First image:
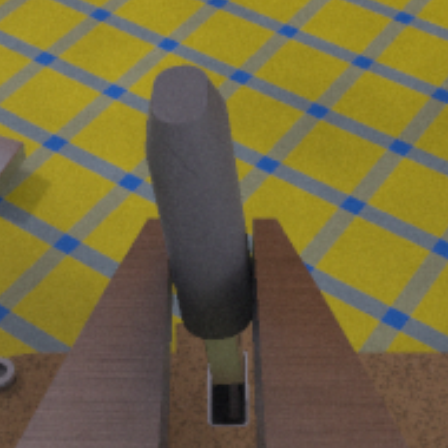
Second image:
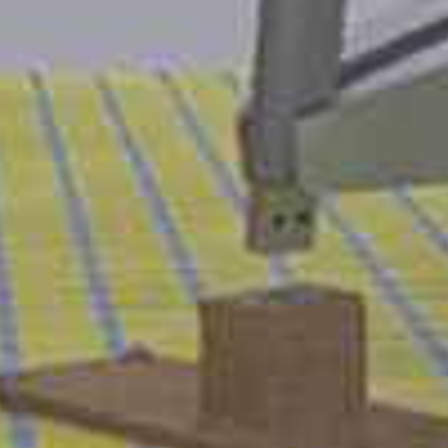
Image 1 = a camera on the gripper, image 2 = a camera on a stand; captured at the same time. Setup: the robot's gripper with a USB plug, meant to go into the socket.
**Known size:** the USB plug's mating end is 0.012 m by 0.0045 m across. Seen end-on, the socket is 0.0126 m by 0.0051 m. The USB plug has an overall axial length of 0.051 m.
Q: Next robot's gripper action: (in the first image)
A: Swing the USB plug's back end 6.9 degrees right and 2.5 degrees to the far side, pivoting on its lower end. Shift the USB plug 0.7 mm to the near side. Then slide it straight in.

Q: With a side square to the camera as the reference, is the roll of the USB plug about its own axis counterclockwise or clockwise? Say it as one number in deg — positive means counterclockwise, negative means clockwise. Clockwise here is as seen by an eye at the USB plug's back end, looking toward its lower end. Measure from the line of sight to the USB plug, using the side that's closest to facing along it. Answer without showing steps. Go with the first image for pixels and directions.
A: -8.3

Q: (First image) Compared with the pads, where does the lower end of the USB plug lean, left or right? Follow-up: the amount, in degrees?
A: right, 6.9 degrees
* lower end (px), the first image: [227, 348]
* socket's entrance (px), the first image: [228, 387]
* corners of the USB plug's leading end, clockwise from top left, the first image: [212, 314], [242, 312], [244, 383], [212, 386]
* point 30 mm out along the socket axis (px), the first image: [229, 246]
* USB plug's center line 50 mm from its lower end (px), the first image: [180, 96]
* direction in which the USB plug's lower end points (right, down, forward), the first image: [0.12, 0.78, 0.61]
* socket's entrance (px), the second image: [282, 296]
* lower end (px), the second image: [278, 249]
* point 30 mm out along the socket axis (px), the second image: [279, 117]
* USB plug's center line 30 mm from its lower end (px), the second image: [296, 71]
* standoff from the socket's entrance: 8.0 mm
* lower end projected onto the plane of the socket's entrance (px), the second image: [279, 296]
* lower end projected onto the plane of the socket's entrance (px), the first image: [227, 383]

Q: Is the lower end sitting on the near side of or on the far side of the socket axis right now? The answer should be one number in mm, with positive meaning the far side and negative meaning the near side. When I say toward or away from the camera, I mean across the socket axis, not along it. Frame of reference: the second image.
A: -0.5
